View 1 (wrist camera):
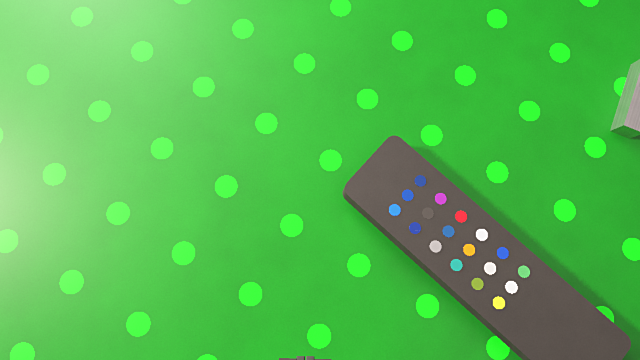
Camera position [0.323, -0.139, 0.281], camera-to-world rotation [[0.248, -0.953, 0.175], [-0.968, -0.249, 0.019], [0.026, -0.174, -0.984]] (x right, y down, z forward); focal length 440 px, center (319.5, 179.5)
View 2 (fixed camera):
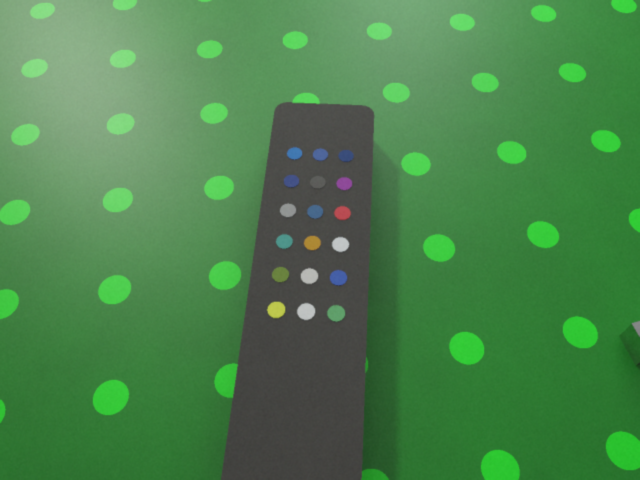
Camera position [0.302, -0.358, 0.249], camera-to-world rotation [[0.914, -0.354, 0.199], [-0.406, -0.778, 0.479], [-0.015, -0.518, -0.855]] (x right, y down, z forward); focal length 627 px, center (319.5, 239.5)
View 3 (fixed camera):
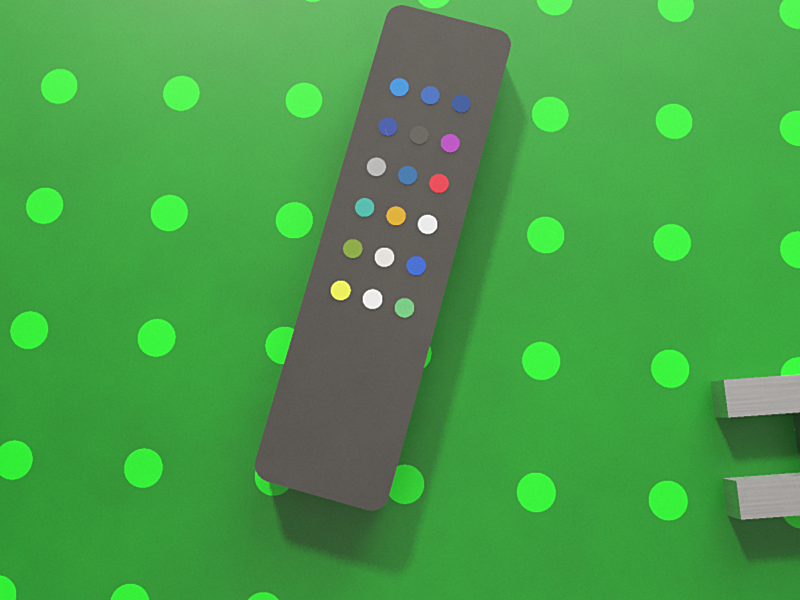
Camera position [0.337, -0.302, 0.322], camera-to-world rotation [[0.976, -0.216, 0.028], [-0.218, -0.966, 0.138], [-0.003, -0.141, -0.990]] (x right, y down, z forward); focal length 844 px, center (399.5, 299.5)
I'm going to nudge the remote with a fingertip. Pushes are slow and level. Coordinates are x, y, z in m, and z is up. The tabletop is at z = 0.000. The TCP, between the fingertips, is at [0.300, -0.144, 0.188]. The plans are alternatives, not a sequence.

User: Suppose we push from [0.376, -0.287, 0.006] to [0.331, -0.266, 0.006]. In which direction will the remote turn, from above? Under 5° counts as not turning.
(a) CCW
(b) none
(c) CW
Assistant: c

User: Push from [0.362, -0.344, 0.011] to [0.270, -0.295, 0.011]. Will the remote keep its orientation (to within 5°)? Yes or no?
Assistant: No

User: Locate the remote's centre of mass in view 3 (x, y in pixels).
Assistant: [387, 252]

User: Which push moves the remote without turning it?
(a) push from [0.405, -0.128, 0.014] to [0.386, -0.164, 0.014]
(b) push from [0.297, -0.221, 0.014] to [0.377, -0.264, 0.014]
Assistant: (a)

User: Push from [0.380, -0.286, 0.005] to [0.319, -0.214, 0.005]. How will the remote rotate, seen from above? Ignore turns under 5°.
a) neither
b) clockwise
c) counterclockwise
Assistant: b

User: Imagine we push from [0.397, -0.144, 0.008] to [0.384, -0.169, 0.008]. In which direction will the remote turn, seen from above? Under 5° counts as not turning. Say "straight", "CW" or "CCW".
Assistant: straight

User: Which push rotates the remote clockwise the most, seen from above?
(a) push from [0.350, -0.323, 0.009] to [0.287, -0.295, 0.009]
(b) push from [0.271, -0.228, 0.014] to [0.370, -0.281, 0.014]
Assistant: (a)
